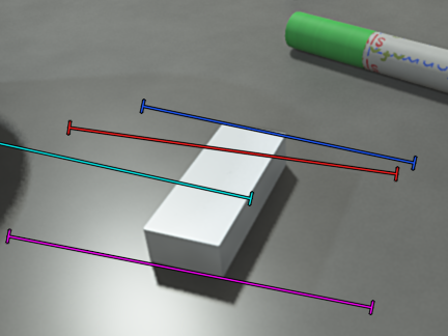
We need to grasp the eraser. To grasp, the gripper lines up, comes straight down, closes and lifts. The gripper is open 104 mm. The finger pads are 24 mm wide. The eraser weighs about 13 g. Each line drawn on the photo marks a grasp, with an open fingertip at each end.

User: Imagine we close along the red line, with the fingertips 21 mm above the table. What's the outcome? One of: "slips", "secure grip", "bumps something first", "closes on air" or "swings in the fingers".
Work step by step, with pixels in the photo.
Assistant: Open fingertips: [69, 127] and [396, 173]
Way in: clear.
Between the pads: nothing. They close 8 mm short of it.
Answer: closes on air
